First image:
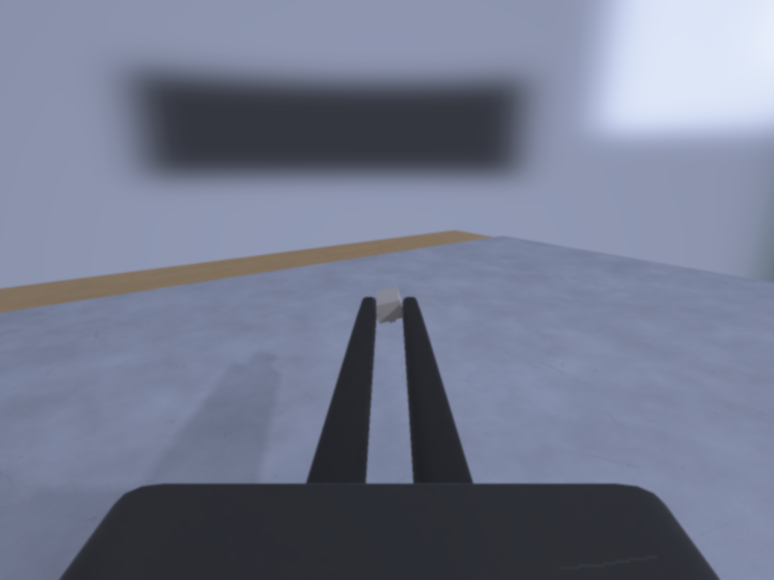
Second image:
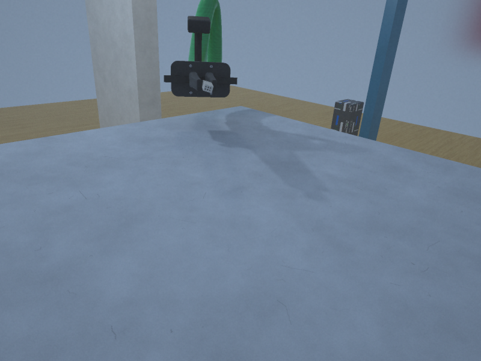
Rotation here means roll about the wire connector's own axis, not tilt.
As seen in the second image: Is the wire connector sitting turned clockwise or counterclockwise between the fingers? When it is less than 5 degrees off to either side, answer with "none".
Clockwise
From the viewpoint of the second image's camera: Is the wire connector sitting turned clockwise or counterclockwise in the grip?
Clockwise
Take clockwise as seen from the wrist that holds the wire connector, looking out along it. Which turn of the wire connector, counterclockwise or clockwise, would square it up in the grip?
Clockwise
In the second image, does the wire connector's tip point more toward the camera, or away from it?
Toward
